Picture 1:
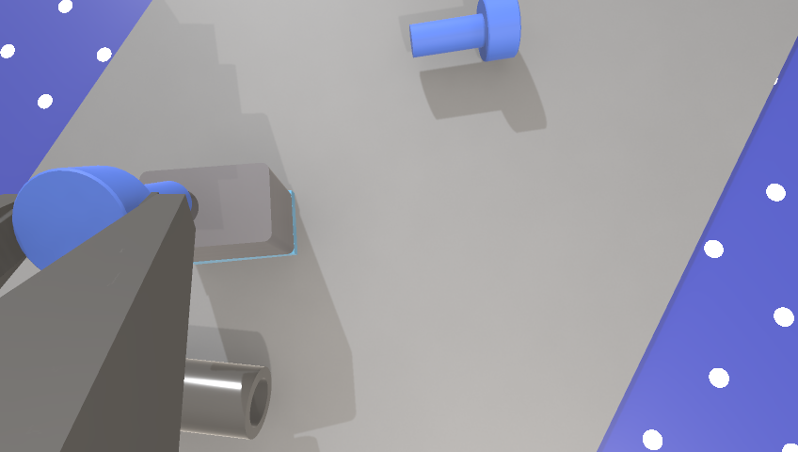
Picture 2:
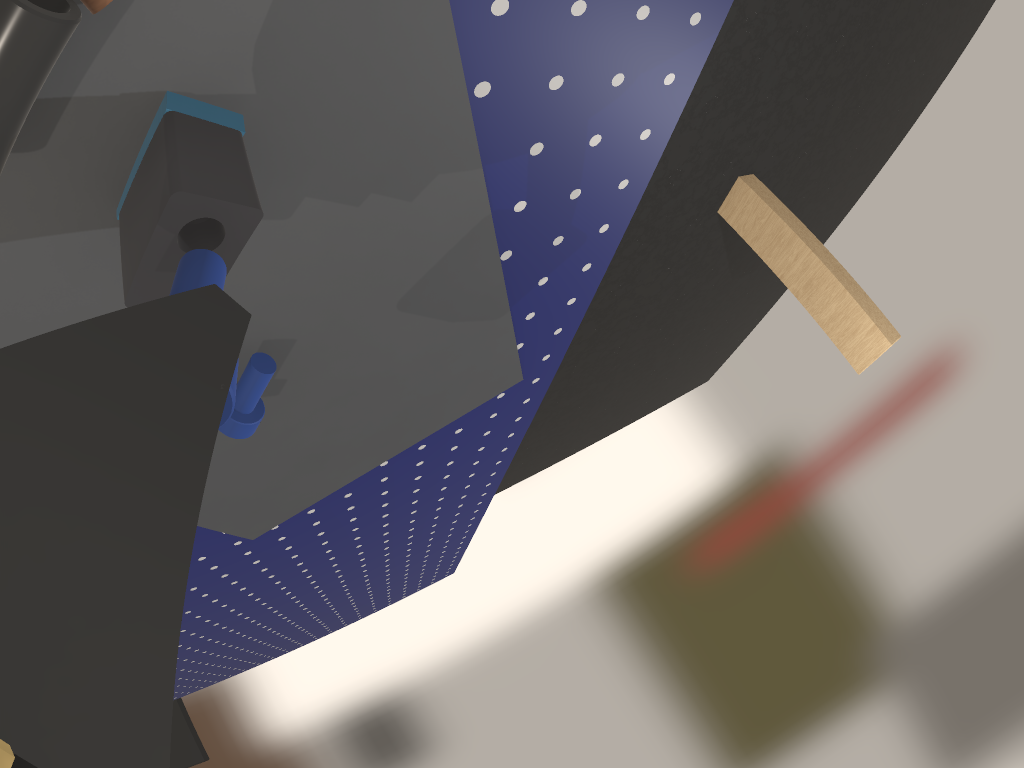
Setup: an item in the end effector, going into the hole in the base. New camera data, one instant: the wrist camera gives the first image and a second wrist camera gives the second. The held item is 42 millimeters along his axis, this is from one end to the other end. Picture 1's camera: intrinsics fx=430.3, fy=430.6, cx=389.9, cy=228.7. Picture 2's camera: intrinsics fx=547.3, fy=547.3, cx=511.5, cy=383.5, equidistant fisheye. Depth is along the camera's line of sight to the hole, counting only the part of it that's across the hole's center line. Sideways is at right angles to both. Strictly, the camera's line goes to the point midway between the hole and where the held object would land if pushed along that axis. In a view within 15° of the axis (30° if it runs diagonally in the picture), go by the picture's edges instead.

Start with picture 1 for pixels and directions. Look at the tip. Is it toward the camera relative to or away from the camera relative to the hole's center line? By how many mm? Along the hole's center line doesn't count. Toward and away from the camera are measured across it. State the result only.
2 mm toward
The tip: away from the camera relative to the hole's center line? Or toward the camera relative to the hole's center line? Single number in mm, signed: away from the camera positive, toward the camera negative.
-2
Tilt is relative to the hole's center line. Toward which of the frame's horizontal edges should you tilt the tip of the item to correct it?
Toward the bottom edge
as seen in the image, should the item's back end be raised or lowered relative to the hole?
it should be raised.
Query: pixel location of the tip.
[170, 201]
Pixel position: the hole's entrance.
[178, 208]
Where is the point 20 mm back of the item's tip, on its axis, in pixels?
[131, 211]
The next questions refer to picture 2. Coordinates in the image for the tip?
[202, 270]
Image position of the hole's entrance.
[201, 236]
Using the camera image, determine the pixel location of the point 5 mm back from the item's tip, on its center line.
[199, 282]
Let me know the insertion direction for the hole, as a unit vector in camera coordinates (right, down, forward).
[-0.45, -0.83, 0.32]
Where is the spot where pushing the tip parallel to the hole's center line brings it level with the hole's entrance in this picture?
[197, 242]
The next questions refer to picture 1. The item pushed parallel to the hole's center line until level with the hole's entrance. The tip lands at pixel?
[185, 208]
